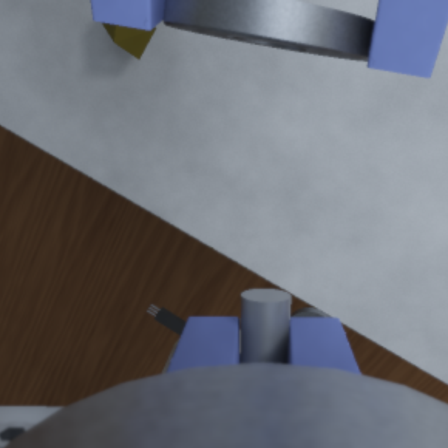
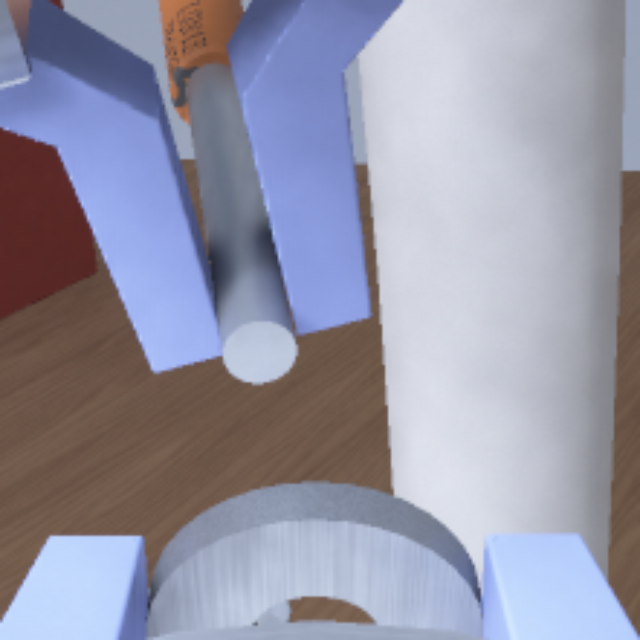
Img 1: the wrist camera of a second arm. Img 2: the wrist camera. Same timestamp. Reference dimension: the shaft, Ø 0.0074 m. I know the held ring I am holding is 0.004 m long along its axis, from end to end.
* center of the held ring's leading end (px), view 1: (268, 43)
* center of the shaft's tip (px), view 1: (266, 295)
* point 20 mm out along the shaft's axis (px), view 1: (271, 153)
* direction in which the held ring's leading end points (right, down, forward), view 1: [-0.16, 0.91, 0.39]
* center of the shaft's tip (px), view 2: (259, 352)
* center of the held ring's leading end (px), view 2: (314, 602)
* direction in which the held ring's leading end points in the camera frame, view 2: [0.00, -0.77, 0.64]
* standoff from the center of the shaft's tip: 33.6 mm
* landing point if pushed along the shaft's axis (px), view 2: (272, 363)
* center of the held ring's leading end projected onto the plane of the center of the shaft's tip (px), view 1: (260, 292)
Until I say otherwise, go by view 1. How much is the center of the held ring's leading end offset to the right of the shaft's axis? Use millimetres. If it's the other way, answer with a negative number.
-0.9
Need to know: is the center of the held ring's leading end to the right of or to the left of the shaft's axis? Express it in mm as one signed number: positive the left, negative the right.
0.9
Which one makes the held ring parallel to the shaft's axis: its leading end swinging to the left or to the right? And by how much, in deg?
7.2° right
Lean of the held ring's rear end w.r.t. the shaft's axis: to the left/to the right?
right
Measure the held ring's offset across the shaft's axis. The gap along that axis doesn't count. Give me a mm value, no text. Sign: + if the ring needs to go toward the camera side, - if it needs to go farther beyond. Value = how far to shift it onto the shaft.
1.6
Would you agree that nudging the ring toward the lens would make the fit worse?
No
